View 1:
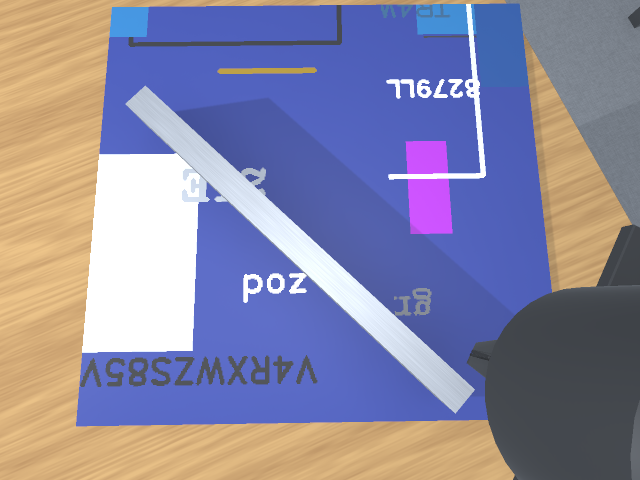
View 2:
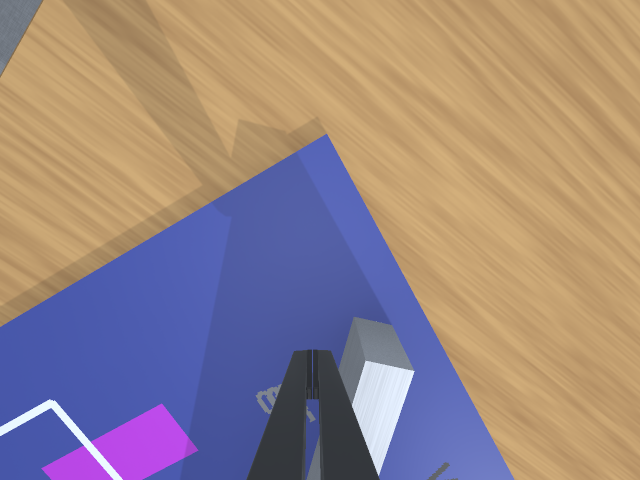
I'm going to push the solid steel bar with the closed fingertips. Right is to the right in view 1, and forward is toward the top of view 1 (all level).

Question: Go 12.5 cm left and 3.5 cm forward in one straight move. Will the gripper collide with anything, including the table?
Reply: Yes
